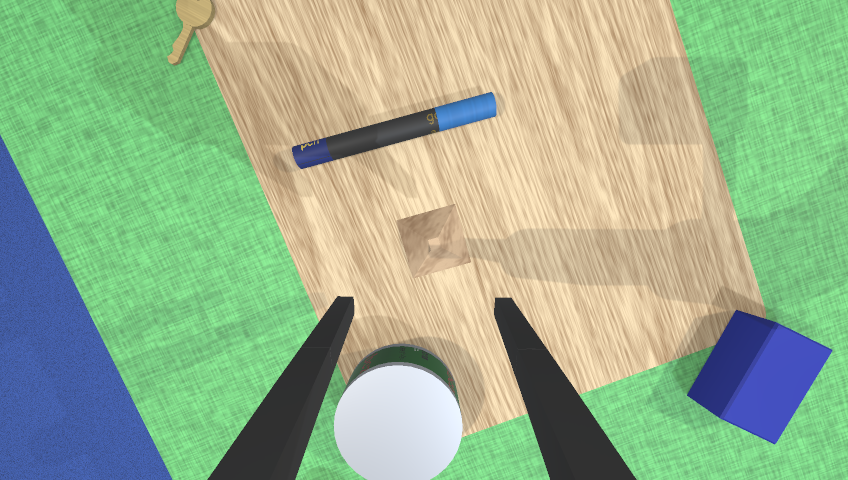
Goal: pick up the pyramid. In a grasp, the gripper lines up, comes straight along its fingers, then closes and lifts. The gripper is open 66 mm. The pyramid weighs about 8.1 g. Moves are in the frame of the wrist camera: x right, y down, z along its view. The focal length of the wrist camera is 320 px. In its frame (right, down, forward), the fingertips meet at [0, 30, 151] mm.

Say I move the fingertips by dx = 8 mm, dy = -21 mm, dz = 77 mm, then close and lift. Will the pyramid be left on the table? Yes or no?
Yes

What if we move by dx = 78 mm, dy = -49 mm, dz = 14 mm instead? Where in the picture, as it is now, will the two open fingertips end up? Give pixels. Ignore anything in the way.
[511, 203] and [639, 203]

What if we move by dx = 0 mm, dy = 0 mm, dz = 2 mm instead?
[354, 303] and [493, 304]

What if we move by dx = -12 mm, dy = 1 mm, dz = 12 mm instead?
[335, 300] and [465, 301]
